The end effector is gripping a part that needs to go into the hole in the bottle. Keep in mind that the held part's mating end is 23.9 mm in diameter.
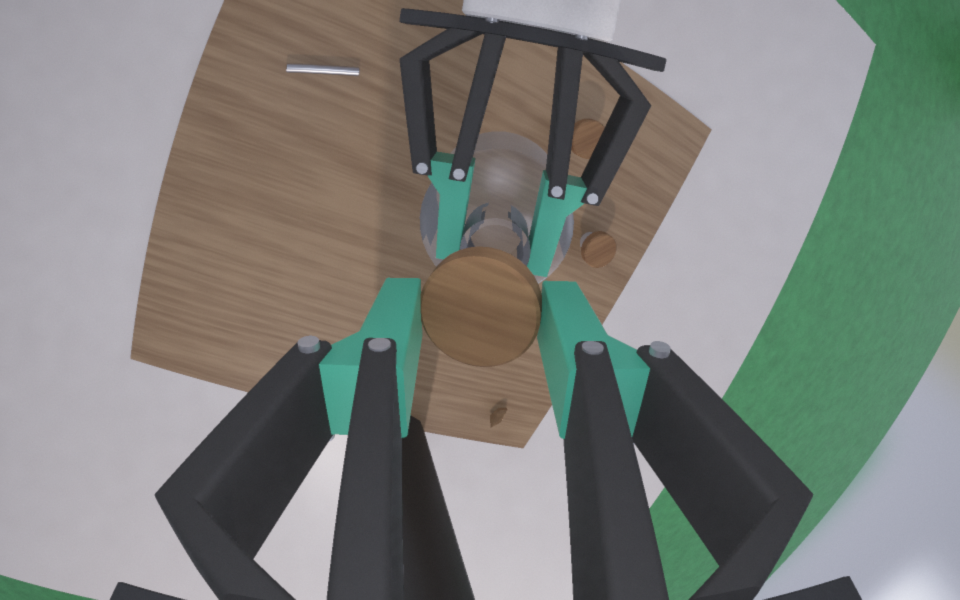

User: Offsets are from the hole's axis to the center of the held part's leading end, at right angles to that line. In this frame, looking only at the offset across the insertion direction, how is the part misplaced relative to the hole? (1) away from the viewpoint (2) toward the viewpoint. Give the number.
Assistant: 2

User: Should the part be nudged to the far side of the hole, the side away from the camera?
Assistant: Yes

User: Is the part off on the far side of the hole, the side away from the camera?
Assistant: No

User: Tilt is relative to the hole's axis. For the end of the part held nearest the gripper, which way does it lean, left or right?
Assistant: left

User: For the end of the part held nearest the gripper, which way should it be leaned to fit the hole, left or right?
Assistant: right
